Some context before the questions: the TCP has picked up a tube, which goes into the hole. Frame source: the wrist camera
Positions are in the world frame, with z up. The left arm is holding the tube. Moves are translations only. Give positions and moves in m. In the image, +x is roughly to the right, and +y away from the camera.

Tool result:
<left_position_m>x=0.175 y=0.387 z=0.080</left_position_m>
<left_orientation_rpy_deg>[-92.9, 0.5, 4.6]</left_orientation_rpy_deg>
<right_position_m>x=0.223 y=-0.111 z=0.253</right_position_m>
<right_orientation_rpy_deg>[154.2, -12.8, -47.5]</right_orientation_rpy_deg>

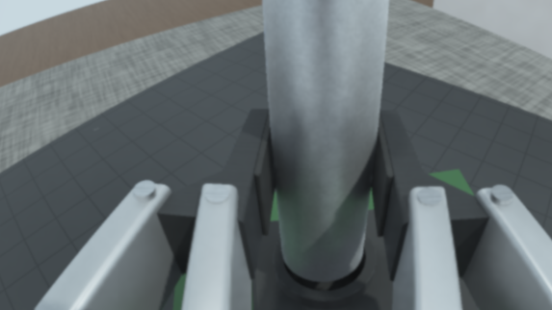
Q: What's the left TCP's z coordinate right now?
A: 0.080

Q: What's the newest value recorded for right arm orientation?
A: [154.2, -12.8, -47.5]

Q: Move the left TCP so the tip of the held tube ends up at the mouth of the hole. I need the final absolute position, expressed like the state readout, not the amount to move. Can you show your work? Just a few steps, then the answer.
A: Now at x=0.175 y=0.387 z=0.080
Move by x=0.001 y=0.000 z=-0.004
x: 0.175 + 0.001 = 0.176
y: 0.387 + 0.000 = 0.387
z: 0.080 - 0.004 = 0.076
So: x=0.176 y=0.387 z=0.076

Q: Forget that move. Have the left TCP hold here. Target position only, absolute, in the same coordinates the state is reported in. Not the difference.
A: x=0.175 y=0.387 z=0.080
